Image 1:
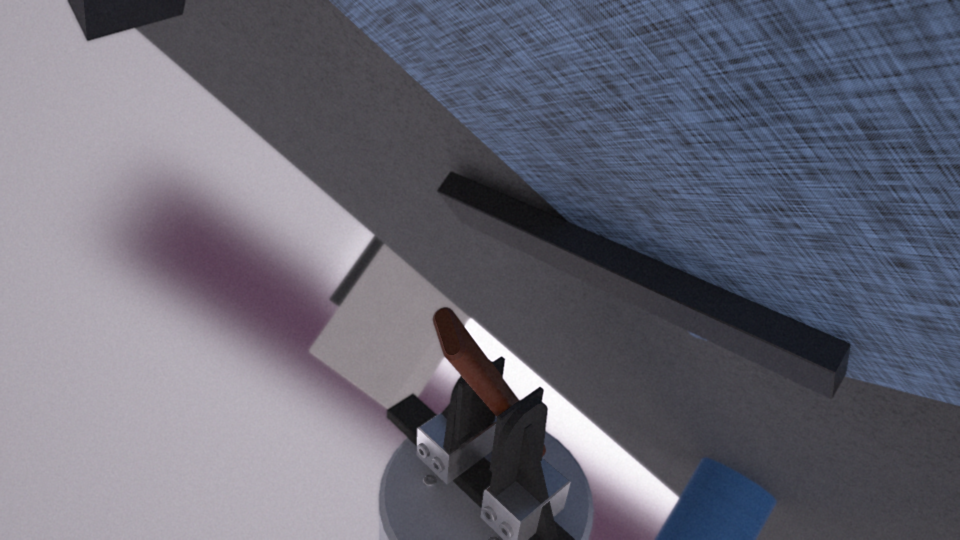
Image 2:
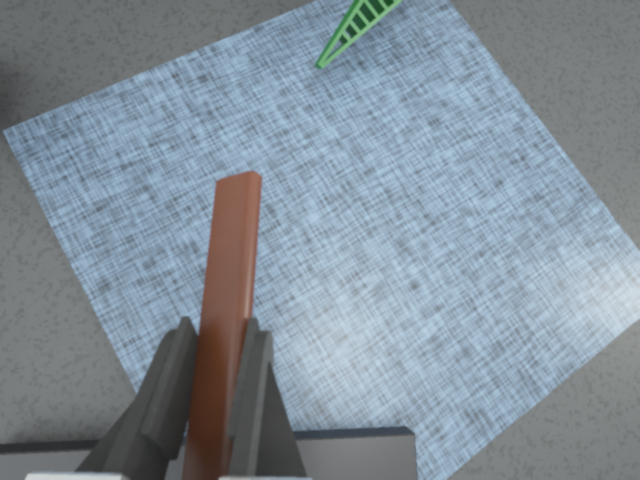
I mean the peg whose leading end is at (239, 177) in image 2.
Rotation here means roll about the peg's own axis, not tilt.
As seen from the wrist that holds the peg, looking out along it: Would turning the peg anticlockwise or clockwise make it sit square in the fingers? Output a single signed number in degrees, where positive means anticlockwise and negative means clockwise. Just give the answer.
-28
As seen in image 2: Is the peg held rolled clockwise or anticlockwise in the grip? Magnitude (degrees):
Anticlockwise, 28°
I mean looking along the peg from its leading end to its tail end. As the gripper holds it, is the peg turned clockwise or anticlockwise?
Clockwise
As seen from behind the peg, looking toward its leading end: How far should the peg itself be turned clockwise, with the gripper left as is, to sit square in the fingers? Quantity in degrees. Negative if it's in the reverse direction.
28
